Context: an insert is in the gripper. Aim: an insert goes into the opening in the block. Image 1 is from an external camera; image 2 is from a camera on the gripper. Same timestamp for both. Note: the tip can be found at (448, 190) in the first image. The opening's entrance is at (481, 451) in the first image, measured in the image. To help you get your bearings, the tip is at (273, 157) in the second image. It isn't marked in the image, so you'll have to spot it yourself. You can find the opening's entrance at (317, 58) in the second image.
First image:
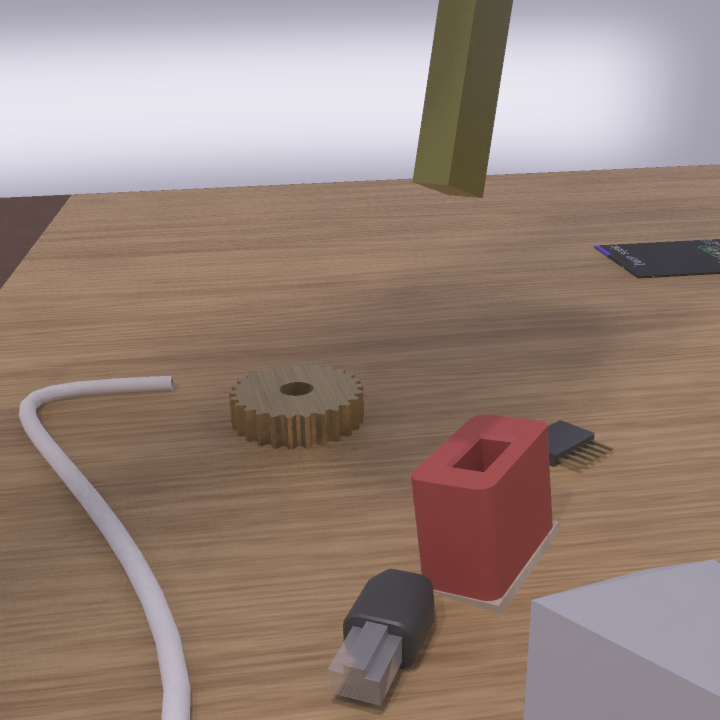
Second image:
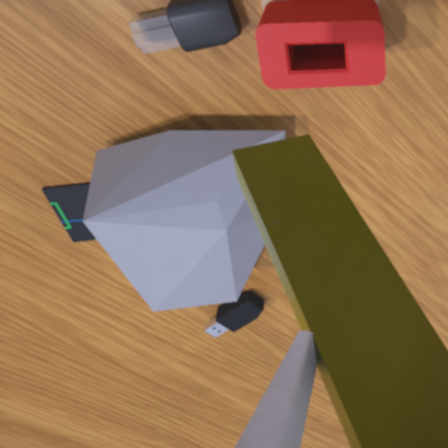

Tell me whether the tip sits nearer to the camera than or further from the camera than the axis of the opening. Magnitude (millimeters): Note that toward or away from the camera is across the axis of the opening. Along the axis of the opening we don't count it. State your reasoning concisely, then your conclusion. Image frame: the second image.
The second image: tip at (273, 157), opening at (317, 58)
The first image: tip at (448, 190), opening at (481, 451)
Let g be the gap along the axis, d the offset away from the second image's camera, and s the offset to the right in the second image
s ≈ -8.8 mm
In the second image it looks 24.4 mm out along the axis: 0.31 g + 0.95 d + 0.06 s = 24.4
In the first image it looks 58.5 mm out along the axis: 0.91 g - 0.26 d + 0.33 s = 58.5
Solving: g = 68.6 mm, d = 3.9 mm
So: further, 3.9 mm
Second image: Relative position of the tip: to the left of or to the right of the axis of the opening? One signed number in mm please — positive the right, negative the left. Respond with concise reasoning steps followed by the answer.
Tip at (273, 157), opening at (317, 58)
Gap along the axis ≈ 68.7 mm
Pushed straight in, it lands at (290, 63)
Its miss has a component of 26.3 px to the left
Scale that way ≈ 3.01 px/mm
Offset = 26.3 / 3.01 = 8.7 mm
So: -8.7
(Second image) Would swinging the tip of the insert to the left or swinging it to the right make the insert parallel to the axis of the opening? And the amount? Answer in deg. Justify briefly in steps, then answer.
Tip at (273, 157)
50 mm back along its center line: (345, 293)
If it were straight, that would be at (249, 290)
The difference has a component of 95.7 px to the right
At about 5.63 px/mm, that's 95.7 / 5.63 = 17.0 mm
Its rear end leans asin(17.0 / 50) = 20° that way, so its tip points to the left
So: right, 20 degrees
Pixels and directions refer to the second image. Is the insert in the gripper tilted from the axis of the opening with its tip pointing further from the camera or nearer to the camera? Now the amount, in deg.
nearer, 1 degree
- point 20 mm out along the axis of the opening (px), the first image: (475, 379)
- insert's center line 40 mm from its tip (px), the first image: (476, 7)
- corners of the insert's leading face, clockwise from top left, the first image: (412, 182), (448, 185), (482, 198), (448, 195)
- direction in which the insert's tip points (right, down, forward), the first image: [-0.14, 0.99, 0.09]
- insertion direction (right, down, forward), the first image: [0.12, 0.94, 0.32]
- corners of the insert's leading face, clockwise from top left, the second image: (231, 150), (308, 133), (312, 163), (238, 180)
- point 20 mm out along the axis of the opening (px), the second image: (316, 78)
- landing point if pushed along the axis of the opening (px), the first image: (471, 468)
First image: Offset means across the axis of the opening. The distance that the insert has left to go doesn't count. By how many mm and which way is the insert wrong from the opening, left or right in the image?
2.7 mm left
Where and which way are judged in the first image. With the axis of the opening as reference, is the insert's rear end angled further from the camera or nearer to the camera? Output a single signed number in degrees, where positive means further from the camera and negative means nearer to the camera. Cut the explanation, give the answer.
15
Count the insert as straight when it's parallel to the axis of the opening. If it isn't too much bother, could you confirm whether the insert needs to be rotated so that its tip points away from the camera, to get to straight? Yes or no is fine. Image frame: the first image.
Yes
